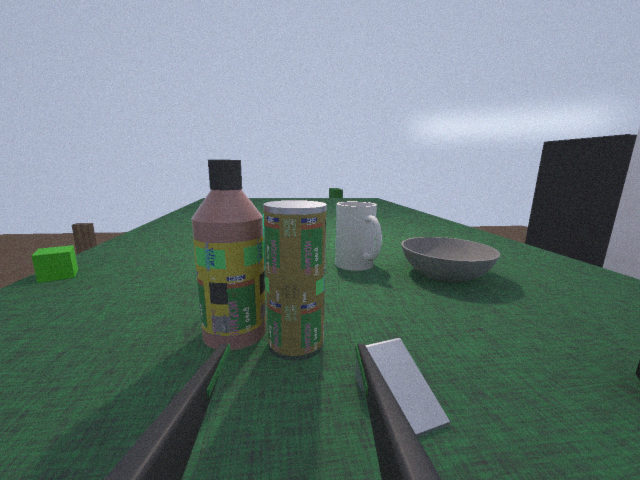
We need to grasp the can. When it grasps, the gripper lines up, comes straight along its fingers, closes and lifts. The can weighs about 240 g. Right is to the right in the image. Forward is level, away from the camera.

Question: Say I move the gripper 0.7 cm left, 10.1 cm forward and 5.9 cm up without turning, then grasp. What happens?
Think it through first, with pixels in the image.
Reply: Open fingertips: (253, 213) and (336, 214)
Their height above the table: 12.6 cm
Way in: clear.
The fingers overlap it by 2.3 cm from their tips.
Width at the pads: 5.2 cm
Once gripped, the pads press on it about 10° from head-on.
Weight: about 240 g
Center of mass: (295, 277)
The pads can hold that.
Answer: It's held firmly, and lifts cleanly.
